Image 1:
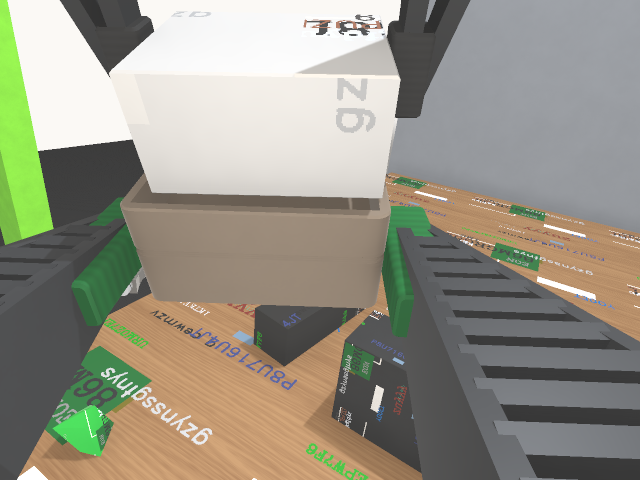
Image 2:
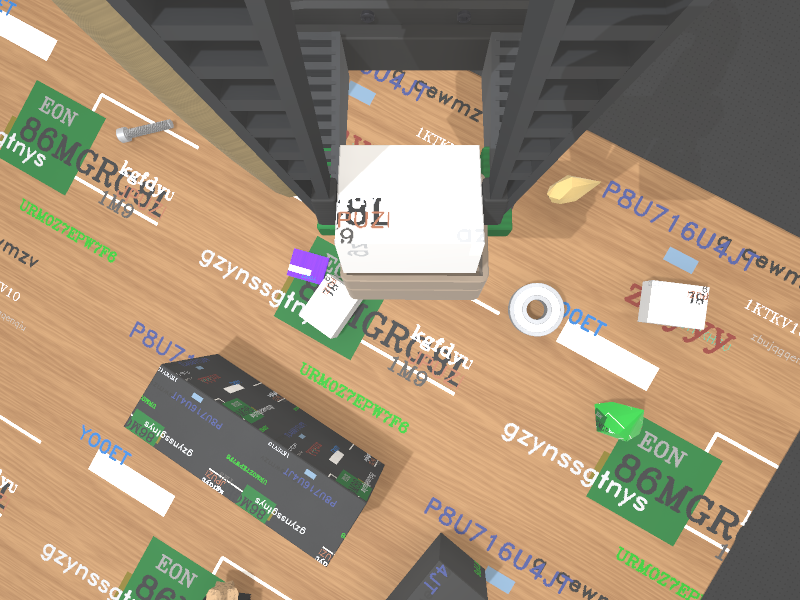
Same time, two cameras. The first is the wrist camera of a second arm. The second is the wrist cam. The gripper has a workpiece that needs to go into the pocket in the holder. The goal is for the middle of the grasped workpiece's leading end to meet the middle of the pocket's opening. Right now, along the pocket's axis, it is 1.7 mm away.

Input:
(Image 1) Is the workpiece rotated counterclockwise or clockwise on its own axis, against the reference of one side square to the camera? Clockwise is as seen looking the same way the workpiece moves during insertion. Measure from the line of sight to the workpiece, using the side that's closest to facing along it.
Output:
clockwise
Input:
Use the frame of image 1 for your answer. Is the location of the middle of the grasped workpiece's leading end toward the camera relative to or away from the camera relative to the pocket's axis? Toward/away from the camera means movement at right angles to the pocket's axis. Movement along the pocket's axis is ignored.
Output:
away
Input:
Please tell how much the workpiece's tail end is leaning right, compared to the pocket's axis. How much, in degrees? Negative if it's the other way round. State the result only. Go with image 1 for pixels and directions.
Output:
-1.0
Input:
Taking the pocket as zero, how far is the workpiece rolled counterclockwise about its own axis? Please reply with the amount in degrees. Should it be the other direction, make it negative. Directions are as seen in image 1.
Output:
0.4
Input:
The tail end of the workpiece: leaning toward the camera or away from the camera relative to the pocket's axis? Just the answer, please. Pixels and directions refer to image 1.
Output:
toward
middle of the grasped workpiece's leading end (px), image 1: (276, 150)
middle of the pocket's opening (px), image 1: (268, 160)
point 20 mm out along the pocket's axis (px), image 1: (260, 59)
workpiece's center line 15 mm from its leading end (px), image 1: (271, 78)
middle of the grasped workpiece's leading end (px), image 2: (409, 227)
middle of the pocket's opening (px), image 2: (414, 225)
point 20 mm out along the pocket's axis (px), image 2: (415, 198)
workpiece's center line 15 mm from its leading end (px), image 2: (409, 204)
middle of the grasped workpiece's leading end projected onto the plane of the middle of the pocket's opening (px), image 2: (409, 229)
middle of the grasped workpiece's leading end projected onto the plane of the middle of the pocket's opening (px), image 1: (276, 157)
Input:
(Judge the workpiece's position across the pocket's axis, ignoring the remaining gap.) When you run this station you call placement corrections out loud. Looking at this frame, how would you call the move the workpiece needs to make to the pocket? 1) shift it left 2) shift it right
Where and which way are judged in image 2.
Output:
2
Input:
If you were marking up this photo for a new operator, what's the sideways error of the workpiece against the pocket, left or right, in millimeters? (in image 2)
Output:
Left, 2 mm
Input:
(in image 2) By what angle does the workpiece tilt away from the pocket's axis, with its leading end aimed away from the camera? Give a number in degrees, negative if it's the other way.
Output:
-5.3
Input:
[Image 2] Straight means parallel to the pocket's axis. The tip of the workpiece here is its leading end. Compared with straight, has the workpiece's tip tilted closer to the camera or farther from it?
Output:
Closer to the camera.
